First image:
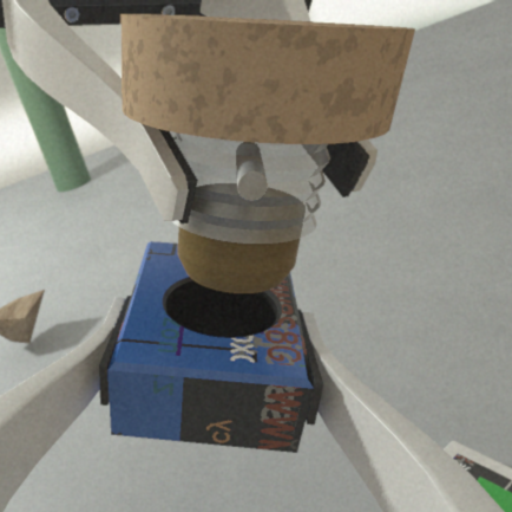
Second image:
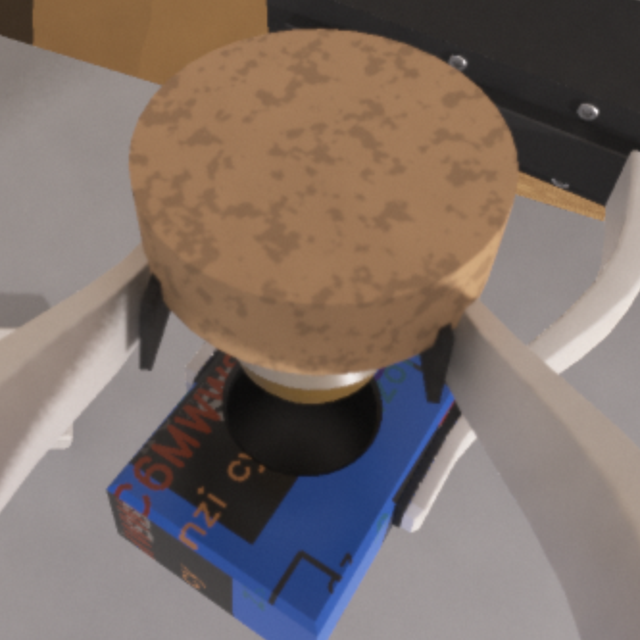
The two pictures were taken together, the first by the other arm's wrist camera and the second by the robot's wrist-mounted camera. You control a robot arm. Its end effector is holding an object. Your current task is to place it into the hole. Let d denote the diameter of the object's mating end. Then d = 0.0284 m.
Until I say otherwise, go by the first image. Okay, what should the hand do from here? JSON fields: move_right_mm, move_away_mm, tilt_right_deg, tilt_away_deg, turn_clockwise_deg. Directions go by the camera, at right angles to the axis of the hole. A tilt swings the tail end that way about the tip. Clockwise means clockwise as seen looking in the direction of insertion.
{"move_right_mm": -2.2, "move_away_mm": 4.1, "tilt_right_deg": 0, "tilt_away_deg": -3, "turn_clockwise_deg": 0}
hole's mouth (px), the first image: (221, 302)
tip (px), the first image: (234, 269)
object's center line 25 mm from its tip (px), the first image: (246, 166)
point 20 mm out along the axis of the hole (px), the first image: (229, 233)
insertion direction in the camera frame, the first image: [-0.03, 0.82, 0.57]
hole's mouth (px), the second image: (302, 401)
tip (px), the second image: (308, 346)
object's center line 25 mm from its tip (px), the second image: (313, 265)
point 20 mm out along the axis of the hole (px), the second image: (308, 343)
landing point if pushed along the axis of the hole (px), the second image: (304, 381)
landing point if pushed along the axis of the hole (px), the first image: (229, 311)
